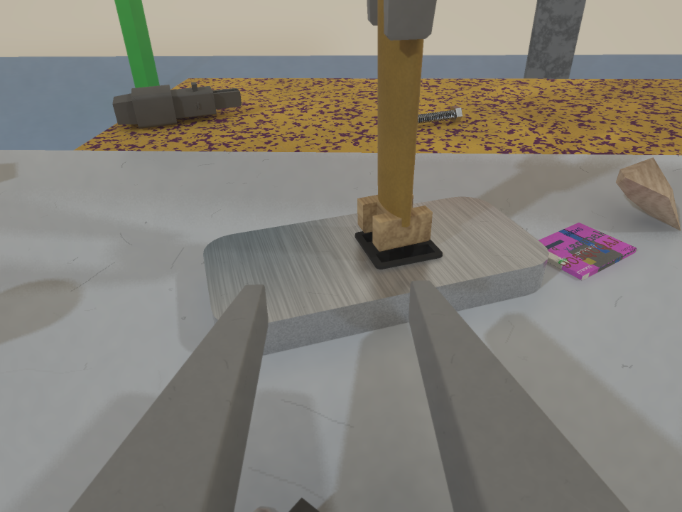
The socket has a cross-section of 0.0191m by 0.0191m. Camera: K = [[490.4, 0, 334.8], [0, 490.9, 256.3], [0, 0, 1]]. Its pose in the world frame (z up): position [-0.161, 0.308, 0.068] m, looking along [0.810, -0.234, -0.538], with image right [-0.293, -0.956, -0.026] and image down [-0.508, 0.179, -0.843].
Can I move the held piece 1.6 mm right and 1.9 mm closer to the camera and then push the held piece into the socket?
No. Roll the held piece 2° clockwise, as seen from its upper end. Then make that move, and slide it straight in.
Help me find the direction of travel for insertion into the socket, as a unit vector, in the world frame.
[0.00, 0.00, -1.00]
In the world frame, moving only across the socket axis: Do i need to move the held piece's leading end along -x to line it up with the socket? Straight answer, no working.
yes
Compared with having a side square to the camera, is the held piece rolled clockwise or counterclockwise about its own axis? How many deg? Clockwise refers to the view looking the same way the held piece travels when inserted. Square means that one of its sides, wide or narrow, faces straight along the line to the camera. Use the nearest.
26° counterclockwise
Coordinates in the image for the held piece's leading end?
[392, 233]
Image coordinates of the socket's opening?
[397, 243]
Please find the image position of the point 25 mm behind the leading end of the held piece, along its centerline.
[395, 165]
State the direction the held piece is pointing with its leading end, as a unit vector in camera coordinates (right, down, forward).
[0.03, 0.84, 0.54]
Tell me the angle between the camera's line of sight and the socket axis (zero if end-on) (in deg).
59
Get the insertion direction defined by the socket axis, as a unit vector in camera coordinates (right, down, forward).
[0.03, 0.84, 0.54]
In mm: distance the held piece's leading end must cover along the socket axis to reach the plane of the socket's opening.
2.6 mm
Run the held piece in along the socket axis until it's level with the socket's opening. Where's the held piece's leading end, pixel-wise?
[392, 240]
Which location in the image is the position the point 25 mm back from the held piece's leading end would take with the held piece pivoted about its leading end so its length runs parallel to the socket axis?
[395, 164]
